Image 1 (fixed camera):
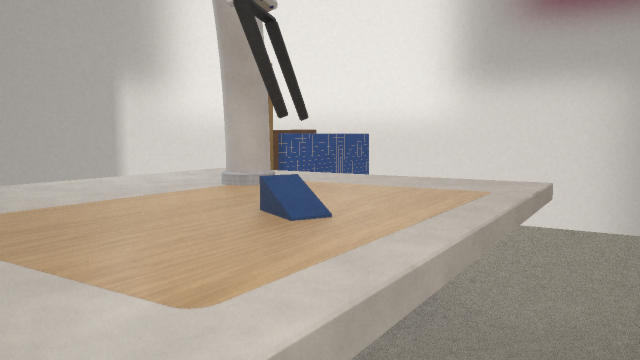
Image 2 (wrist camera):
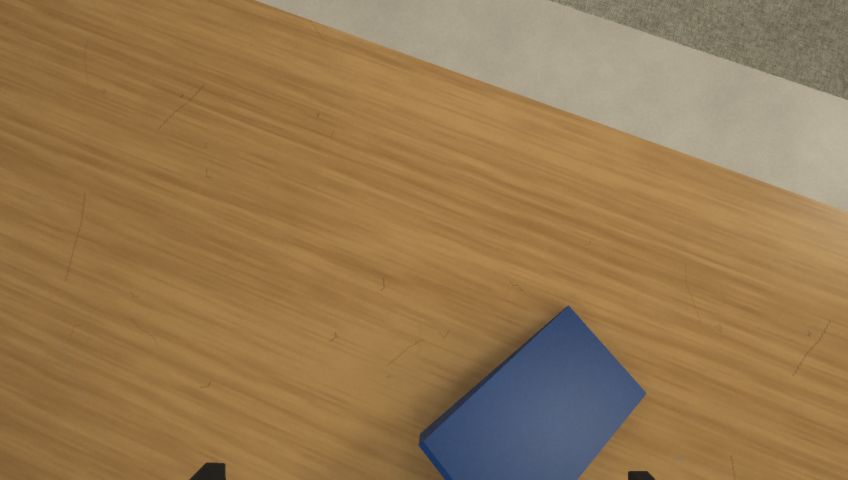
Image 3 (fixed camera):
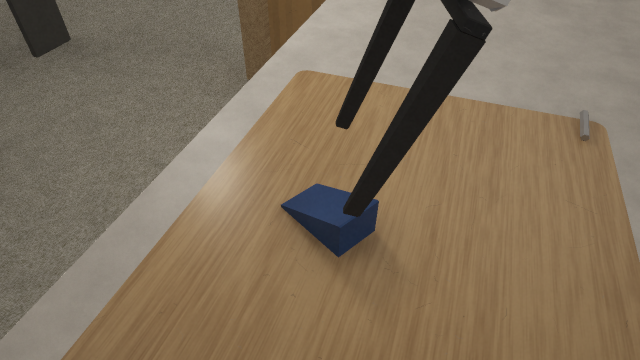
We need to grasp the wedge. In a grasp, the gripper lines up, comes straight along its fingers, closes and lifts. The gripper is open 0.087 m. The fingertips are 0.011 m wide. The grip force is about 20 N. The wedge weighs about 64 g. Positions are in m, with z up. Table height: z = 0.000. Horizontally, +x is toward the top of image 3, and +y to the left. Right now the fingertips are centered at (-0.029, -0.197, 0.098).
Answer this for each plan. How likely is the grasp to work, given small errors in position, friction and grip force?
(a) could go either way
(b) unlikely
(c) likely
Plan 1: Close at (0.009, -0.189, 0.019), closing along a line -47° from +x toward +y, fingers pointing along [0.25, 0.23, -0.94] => c
